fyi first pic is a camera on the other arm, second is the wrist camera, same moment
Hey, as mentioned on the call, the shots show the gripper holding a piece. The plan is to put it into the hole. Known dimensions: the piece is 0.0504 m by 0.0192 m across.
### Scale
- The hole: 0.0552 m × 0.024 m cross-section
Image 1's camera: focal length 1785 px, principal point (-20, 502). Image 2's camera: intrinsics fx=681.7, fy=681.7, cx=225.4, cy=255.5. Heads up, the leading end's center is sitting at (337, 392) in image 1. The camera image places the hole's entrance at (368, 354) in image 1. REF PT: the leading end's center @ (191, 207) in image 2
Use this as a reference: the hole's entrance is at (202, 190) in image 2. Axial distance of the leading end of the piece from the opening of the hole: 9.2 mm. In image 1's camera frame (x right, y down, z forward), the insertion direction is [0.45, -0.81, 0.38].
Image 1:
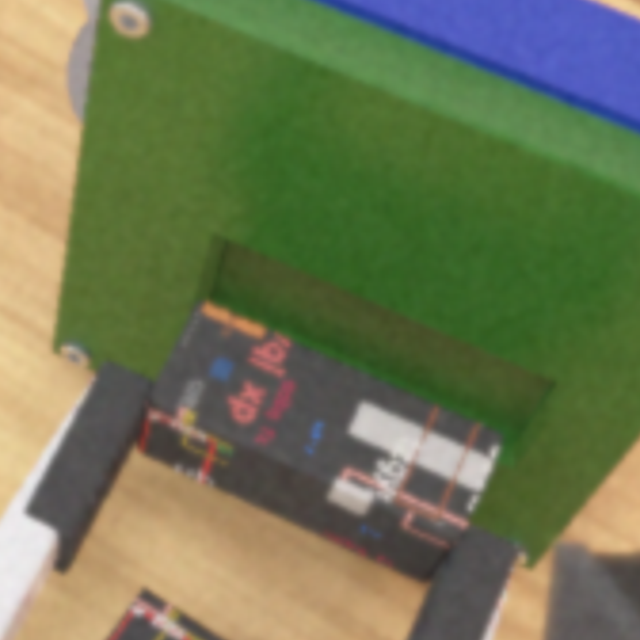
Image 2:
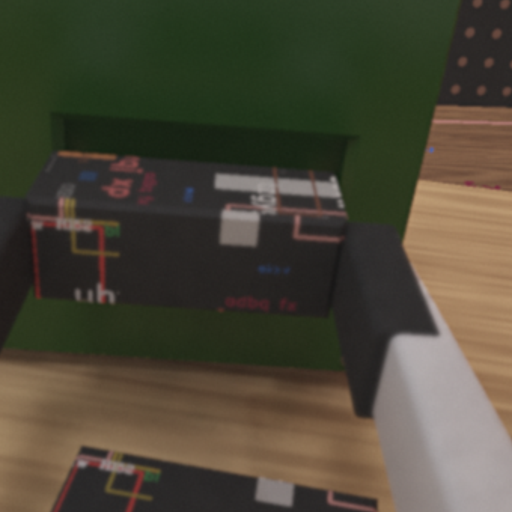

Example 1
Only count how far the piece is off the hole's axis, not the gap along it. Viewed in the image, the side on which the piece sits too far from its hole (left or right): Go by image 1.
Left
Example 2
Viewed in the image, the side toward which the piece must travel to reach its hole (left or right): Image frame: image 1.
Right
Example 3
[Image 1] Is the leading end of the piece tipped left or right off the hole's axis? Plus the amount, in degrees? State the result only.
0.0 deg
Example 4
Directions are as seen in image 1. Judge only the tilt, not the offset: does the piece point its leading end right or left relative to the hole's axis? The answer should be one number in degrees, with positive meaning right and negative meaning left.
0.0
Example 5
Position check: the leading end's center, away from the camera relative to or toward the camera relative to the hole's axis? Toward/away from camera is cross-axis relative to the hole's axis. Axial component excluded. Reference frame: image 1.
toward
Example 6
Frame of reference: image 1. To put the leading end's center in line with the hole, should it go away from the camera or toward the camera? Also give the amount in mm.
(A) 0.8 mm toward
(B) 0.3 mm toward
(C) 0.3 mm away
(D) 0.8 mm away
D
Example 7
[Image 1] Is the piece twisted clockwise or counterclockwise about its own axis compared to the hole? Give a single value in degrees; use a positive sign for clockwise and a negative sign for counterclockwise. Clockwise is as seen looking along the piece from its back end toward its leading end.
0.0
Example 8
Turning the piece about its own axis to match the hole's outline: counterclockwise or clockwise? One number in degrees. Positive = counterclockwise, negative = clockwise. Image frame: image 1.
0.0
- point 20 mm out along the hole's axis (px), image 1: (320, 453)
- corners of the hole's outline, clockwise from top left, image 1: (222, 244), (555, 389), (507, 459), (200, 322)
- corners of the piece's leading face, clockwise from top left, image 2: (59, 154), (326, 174), (313, 256), (63, 238)
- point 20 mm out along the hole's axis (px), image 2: (197, 239)
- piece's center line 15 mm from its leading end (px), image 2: (186, 247)
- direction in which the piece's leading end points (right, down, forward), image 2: [0.01, -0.51, 0.86]
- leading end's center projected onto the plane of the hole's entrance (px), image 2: (194, 186)
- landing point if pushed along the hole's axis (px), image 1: (359, 347)
